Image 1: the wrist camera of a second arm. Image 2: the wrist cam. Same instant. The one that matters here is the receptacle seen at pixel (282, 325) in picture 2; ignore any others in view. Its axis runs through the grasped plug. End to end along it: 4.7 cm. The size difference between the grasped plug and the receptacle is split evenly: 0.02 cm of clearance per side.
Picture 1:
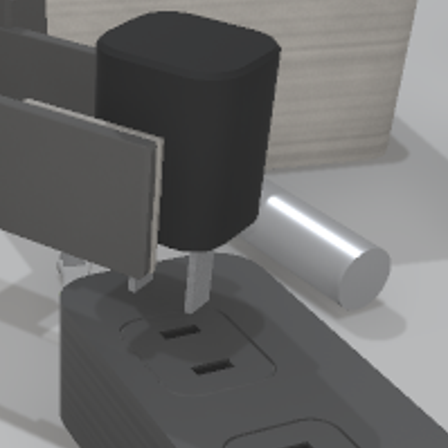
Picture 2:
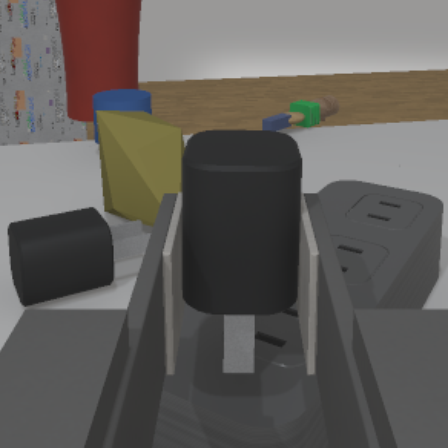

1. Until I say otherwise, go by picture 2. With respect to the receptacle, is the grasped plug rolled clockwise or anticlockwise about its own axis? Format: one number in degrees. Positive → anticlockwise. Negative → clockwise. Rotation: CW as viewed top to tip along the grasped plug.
30

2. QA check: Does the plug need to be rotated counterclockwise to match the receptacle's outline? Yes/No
No

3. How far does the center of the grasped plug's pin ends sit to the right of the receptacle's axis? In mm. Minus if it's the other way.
-9.9

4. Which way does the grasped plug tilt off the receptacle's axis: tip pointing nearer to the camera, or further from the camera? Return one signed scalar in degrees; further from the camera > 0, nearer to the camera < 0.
-1

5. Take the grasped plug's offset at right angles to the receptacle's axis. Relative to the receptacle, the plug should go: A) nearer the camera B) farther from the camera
B

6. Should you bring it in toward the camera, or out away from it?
Out away from it
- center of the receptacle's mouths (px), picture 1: [196, 349]
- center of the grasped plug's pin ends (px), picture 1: [168, 296]
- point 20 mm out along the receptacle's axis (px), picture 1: [206, 247]
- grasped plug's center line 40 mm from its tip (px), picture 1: [185, 85]
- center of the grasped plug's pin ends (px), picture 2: [238, 353]
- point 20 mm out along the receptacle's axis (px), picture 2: [283, 248]
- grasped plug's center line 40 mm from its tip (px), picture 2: [241, 179]
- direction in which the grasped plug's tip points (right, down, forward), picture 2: [-0.02, 0.98, 0.18]
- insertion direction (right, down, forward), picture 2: [0.00, 0.98, 0.19]
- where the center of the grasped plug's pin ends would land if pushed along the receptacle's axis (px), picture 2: [238, 360]
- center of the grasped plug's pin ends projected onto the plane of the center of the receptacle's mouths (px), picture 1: [167, 303]
